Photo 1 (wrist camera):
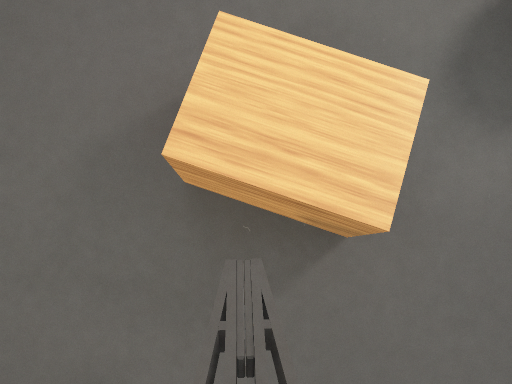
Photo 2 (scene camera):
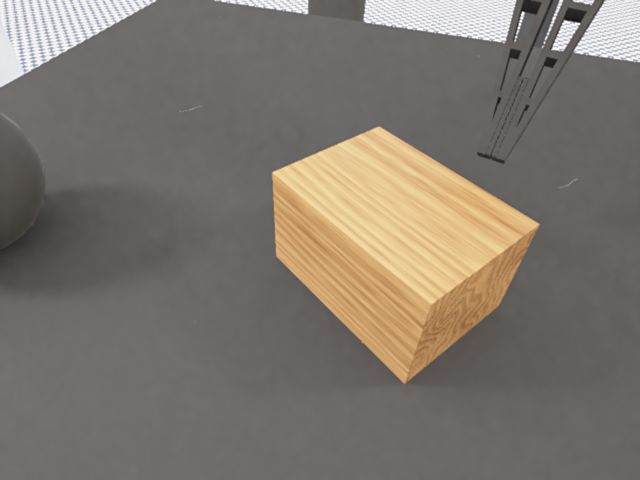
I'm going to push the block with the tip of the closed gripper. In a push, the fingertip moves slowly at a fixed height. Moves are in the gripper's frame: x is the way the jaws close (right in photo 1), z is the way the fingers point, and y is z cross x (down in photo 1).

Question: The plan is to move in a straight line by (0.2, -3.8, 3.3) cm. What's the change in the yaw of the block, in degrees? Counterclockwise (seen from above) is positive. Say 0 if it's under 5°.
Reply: -23

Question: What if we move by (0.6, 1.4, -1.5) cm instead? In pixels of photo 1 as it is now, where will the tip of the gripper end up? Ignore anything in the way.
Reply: (265, 333)

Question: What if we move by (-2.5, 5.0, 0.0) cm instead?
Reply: (182, 361)
